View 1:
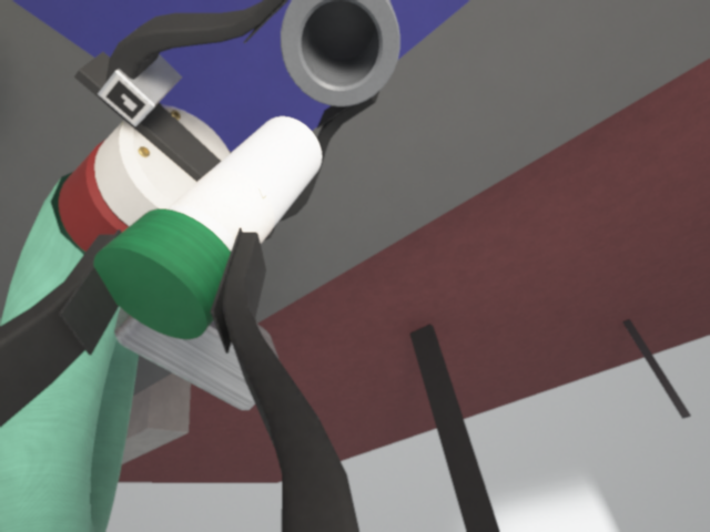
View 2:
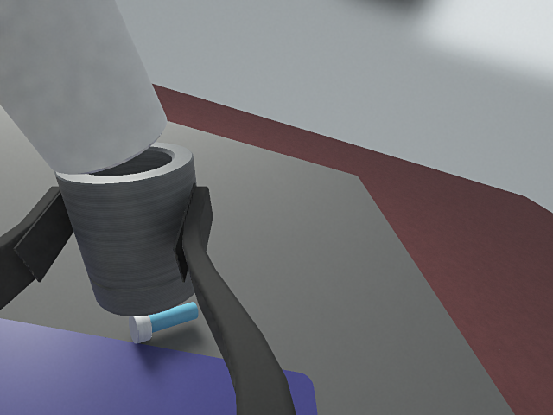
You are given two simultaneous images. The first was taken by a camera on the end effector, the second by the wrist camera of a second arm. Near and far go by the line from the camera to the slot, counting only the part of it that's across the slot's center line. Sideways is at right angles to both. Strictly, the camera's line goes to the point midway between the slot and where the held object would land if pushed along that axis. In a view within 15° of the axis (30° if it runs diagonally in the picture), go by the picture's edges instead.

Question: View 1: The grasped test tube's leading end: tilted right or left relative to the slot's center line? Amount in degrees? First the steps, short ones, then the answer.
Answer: Leading end at (291, 149)
50 mm back along its center line: (210, 234)
If it were straight, that would be at (269, 238)
The difference has a component of 61.7 px left
At about 4.01 px/mm, that's 61.7 / 4.01 = 15.4 mm
Its tail end leans asin(15.4 / 50) = 18° that way, so its leading end points right
Answer: 18 degrees right
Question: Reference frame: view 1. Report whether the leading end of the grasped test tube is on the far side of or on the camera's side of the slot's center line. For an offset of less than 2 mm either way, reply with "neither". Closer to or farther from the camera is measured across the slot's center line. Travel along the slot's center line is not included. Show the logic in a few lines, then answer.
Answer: View 1: leading end at (291, 149), slot at (340, 47)
View 2: leading end at (112, 141), slot at (128, 159)
Let g be the gap along the axis, d the offset away from view 1's camera, and s the offset to the right in view 1
s ≈ -9.9 mm
In view 1 it looks 32.4 mm out along the axis: 0.24 g + 0.96 d + 0.13 s = 32.4
In view 2 it looks 3.8 mm out along the axis: 0.96 g - 0.28 d + 0.07 s = 3.8
Solving: g = 13.9 mm, d = 31.6 mm
Answer: far side
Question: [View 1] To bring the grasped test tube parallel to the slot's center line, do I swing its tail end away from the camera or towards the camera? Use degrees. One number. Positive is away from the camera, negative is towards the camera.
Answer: -5
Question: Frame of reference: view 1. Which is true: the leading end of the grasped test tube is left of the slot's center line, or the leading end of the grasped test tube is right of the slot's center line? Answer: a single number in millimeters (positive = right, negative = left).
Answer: -9.9
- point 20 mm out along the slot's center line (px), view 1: (338, 65)
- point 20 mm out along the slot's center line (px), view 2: (113, 89)
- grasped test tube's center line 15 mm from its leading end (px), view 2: (65, 63)
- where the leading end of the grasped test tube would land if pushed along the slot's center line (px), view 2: (126, 205)
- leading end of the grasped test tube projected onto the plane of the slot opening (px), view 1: (295, 131)
